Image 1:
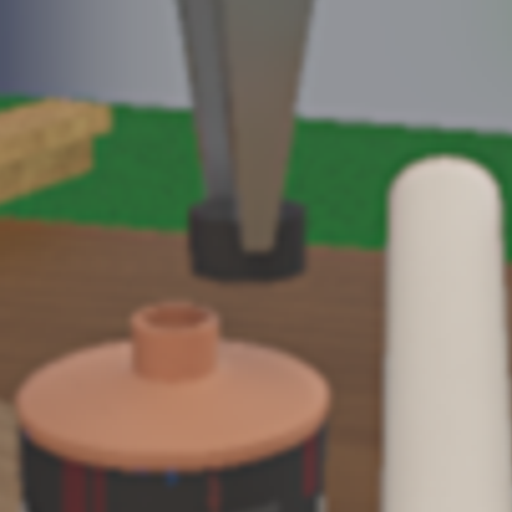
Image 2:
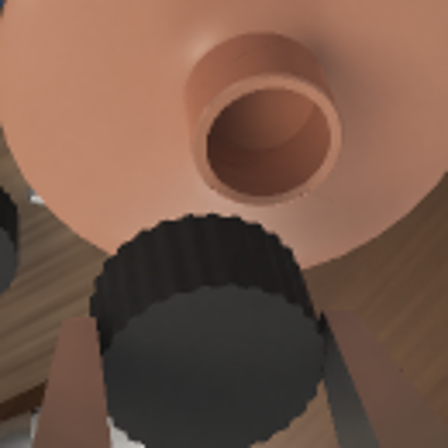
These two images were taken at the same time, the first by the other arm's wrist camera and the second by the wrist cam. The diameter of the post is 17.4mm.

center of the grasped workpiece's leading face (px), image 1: (248, 268)
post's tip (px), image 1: (174, 317)
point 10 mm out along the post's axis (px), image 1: (174, 270)
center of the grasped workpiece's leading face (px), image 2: (197, 302)
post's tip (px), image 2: (268, 143)
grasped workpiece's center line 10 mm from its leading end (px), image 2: (209, 361)
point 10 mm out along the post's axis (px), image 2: (282, 192)
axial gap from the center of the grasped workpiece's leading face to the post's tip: 11.8 mm
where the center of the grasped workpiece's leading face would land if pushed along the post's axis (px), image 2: (187, 239)
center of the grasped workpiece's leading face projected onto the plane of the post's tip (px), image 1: (247, 325)
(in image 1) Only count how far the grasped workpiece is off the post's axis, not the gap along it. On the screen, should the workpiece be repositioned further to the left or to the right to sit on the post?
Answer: It should be repositioned further to the left.
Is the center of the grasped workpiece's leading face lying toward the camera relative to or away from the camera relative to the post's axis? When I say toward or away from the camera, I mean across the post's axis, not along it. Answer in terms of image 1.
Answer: toward
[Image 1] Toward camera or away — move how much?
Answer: 5.0 mm away from the camera.
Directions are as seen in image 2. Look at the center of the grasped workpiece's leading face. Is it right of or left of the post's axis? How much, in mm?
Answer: left, 11.4 mm
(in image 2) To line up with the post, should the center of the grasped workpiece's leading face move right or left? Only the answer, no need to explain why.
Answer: right
